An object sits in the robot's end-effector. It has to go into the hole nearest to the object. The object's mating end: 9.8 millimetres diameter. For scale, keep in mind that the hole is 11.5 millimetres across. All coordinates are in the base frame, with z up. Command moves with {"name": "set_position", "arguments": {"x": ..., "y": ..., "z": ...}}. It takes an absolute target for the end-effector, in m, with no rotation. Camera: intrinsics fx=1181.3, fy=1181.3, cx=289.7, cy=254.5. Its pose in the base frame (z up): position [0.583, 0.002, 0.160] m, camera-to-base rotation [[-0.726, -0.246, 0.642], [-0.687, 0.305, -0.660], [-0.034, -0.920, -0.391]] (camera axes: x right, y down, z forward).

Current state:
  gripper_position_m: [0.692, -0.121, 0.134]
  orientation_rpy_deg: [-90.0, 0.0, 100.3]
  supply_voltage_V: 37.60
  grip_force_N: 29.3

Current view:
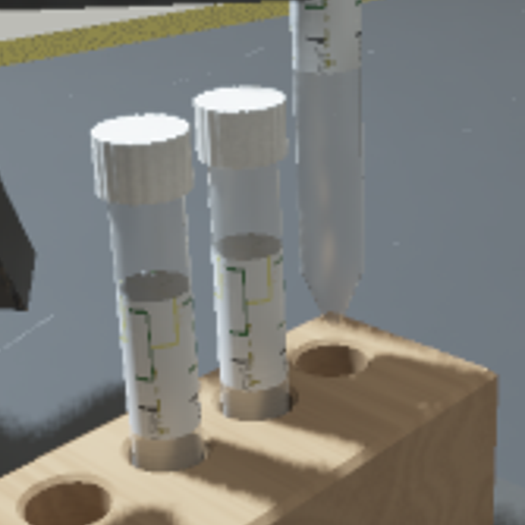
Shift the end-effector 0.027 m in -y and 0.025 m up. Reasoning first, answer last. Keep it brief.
Now at [0.692, -0.121, 0.134]
Move by [0.000, -0.027, 0.025]
x: 0.692 + 0.000 = 0.692
y: -0.121 - 0.027 = -0.148
z: 0.134 + 0.025 = 0.159
Answer: {"name": "set_position", "arguments": {"x": 0.692, "y": -0.148, "z": 0.159}}

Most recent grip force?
29.3 N
